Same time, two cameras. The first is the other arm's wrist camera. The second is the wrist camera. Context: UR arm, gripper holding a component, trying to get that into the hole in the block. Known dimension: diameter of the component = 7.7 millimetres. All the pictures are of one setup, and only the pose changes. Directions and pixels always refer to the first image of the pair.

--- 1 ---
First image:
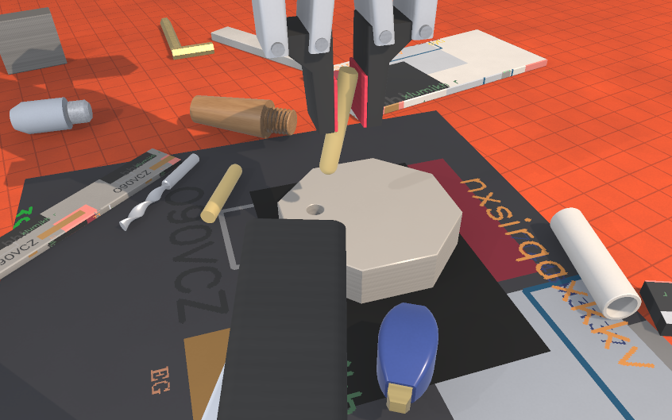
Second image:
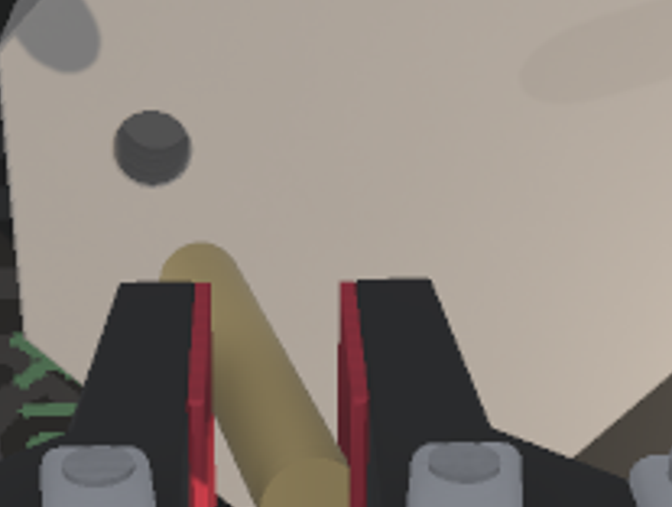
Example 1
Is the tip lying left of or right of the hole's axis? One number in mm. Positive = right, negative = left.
6
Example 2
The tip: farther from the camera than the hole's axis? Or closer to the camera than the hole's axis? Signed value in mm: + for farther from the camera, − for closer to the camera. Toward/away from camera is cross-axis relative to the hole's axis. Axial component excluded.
-3
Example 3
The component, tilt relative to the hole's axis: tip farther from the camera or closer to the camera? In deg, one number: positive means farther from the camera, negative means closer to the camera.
-3

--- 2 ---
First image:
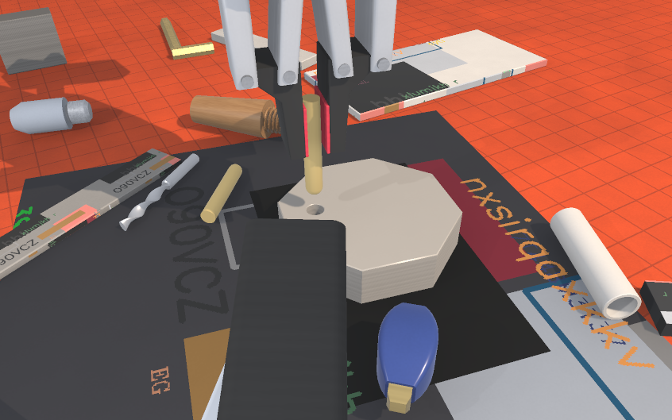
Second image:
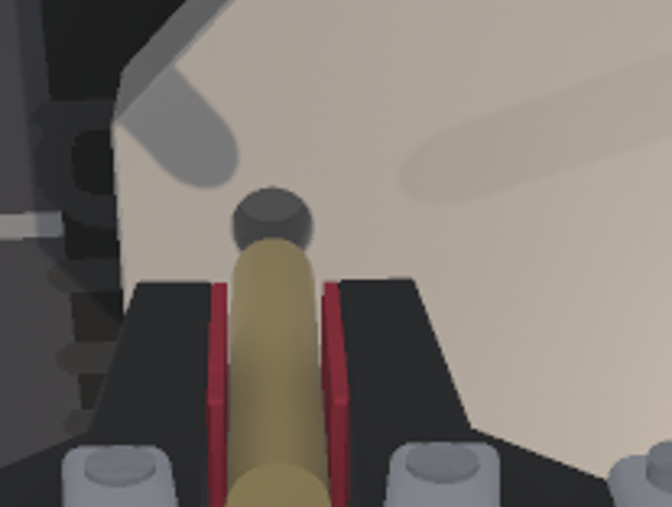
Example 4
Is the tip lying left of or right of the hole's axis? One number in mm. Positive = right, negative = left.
0
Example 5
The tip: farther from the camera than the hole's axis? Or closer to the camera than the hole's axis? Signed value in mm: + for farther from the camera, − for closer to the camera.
0
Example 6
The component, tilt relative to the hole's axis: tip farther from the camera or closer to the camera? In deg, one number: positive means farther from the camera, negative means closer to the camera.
0

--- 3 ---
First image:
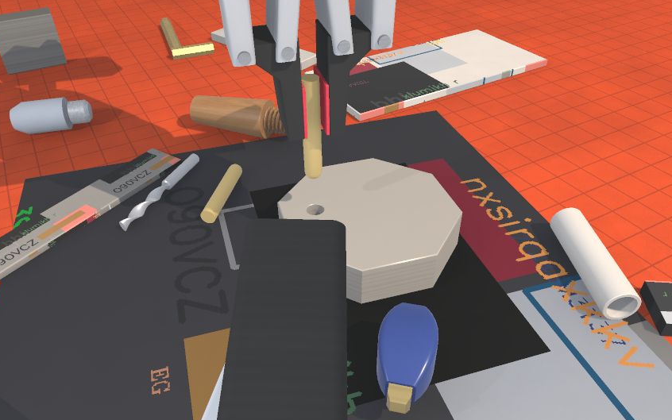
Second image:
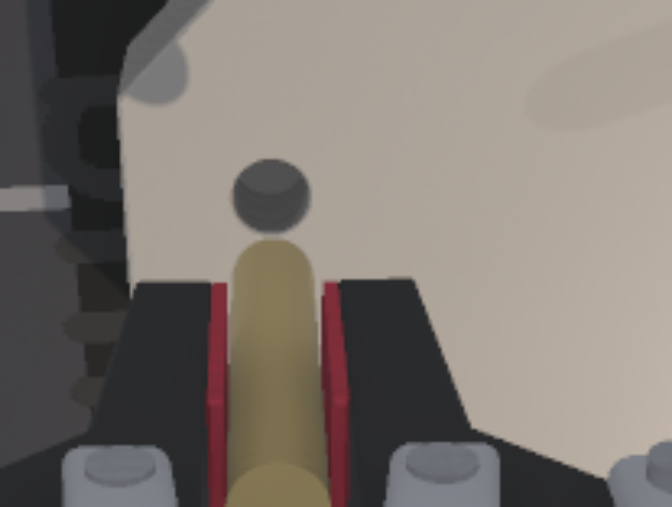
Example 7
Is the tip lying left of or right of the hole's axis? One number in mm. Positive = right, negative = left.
0
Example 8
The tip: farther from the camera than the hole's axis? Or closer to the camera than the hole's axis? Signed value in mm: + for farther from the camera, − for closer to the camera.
0
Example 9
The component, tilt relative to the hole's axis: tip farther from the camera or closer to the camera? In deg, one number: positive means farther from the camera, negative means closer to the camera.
0
